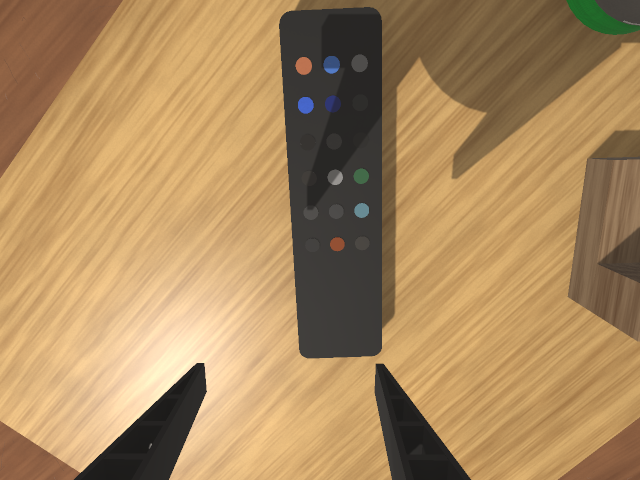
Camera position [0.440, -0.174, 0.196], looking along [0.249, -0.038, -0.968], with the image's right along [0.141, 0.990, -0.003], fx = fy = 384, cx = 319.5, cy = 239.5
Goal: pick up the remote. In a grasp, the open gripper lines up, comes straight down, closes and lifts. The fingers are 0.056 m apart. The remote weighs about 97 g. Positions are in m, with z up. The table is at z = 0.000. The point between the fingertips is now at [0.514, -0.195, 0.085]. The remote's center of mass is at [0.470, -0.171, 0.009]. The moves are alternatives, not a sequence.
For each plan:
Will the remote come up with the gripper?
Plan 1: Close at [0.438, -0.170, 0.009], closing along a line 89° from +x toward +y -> Yes
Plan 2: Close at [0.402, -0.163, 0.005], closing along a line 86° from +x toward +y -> Yes
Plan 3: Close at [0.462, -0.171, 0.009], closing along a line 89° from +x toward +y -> Yes
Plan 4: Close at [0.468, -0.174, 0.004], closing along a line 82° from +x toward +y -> Yes
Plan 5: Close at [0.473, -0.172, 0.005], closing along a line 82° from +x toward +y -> Yes
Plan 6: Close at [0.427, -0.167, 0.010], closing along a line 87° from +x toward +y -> Yes
